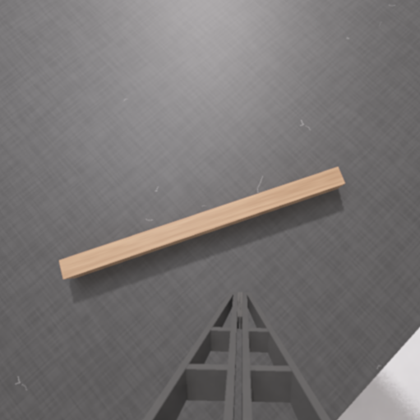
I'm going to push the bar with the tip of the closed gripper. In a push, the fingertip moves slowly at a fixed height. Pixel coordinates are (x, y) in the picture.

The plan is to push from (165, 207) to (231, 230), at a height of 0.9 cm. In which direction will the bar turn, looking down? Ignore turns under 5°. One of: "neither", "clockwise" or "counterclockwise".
neither
